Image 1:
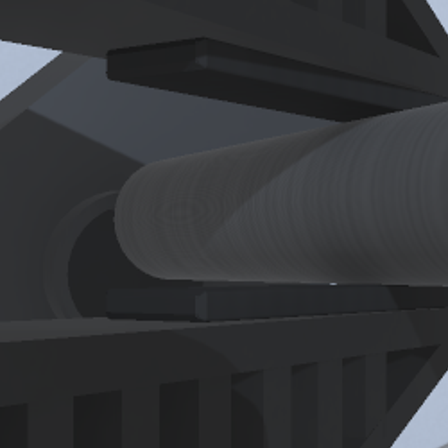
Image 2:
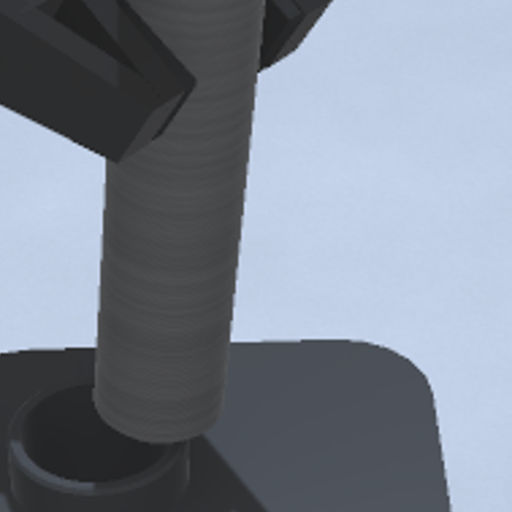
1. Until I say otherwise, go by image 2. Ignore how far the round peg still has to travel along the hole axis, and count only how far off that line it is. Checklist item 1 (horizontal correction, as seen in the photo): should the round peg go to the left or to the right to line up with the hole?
Left
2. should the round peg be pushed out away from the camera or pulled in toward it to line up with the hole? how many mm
pulled in toward the camera, 2 mm
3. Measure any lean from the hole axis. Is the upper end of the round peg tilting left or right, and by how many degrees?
Right, 5.2 degrees
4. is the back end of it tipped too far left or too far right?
right
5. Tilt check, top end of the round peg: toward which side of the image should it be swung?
Left
